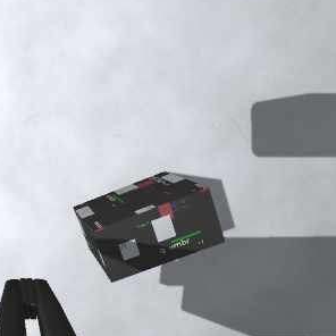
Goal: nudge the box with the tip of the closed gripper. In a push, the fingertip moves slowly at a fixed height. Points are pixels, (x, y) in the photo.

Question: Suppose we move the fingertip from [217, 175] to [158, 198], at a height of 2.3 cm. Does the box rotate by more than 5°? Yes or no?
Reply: Yes
